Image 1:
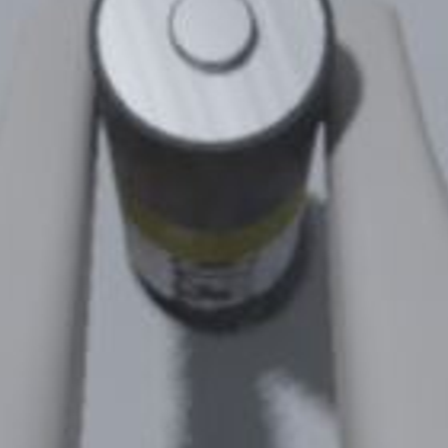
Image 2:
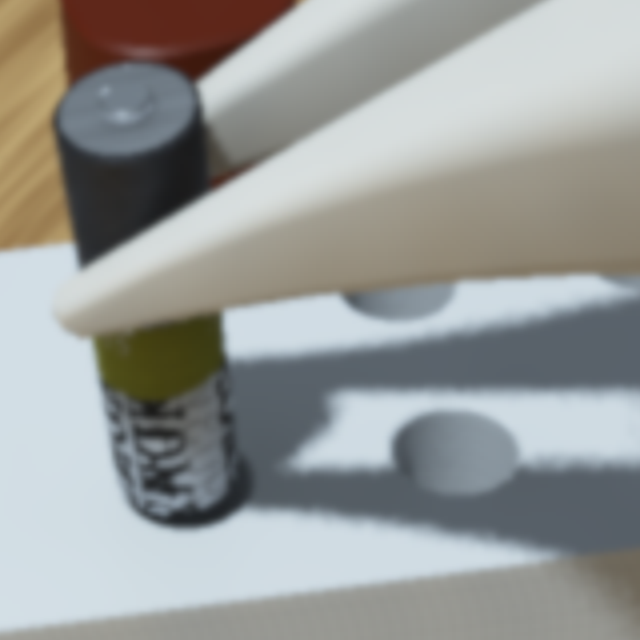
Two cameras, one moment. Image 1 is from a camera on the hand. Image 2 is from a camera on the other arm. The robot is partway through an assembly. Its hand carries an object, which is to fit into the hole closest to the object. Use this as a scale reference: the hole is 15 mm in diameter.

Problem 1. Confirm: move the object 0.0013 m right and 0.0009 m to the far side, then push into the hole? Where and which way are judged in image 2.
Not yet. Tilt the object's tail end 3.9° right and 5.4° to the far side, pivoting on its lower end. Then make that move, and push it straight in.
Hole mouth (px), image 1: (220, 240)
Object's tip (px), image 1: (210, 220)
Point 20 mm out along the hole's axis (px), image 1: (251, 196)
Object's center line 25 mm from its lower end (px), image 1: (211, 141)
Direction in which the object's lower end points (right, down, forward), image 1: [0.01, 0.41, 0.91]
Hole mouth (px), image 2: (188, 482)
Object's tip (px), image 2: (176, 469)
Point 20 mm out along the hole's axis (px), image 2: (184, 346)
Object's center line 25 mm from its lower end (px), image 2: (154, 308)
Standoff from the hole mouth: 0.0030 m
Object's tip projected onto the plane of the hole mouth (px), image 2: (177, 487)
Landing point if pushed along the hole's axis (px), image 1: (207, 226)
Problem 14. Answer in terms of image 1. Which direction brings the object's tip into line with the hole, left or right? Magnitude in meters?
0.0011 m right
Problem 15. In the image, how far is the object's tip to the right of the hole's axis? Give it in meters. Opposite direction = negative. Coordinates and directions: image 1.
-0.0011
